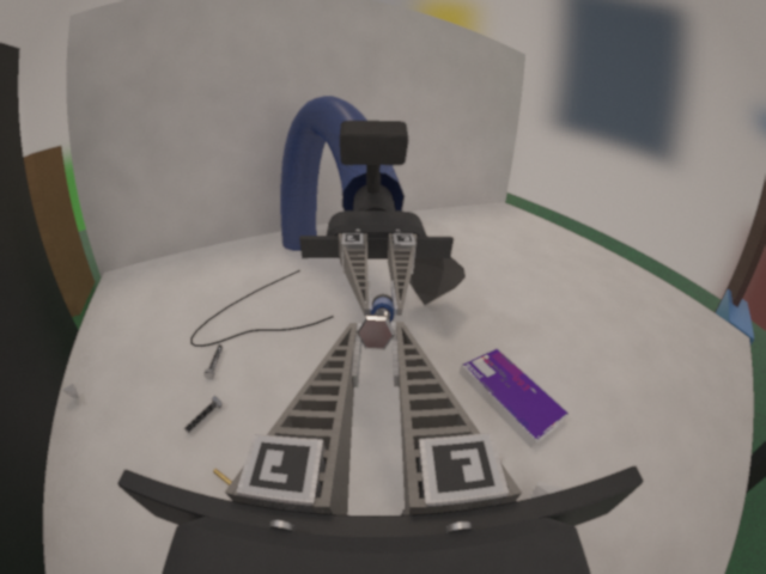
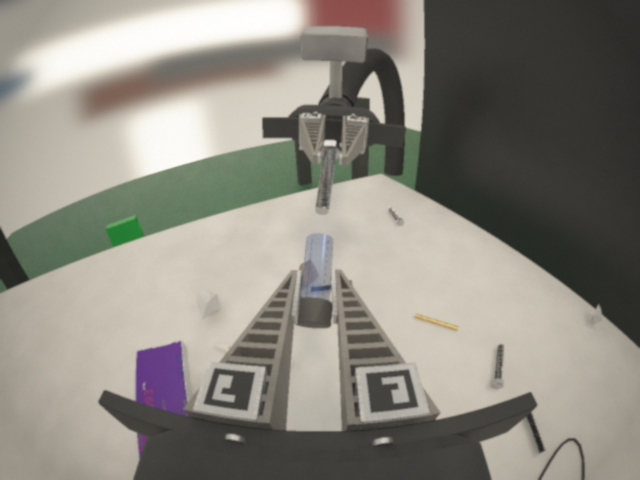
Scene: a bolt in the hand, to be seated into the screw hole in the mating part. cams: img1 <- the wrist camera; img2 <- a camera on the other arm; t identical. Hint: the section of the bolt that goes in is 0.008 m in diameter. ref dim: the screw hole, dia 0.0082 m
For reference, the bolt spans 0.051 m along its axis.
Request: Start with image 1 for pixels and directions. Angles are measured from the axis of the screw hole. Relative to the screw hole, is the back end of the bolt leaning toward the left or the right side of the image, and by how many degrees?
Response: Toward the left side, 2.3 degrees

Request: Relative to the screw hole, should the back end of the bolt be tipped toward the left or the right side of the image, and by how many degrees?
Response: Toward the right side, 2.3 degrees

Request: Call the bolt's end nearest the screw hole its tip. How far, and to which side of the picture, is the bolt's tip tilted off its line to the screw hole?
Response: 2.3° to the right

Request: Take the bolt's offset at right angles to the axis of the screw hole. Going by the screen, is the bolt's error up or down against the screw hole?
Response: The error is up on the screen.

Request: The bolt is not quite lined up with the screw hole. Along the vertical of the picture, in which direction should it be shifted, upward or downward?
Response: Downward

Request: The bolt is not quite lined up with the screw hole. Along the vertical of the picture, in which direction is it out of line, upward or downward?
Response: Upward
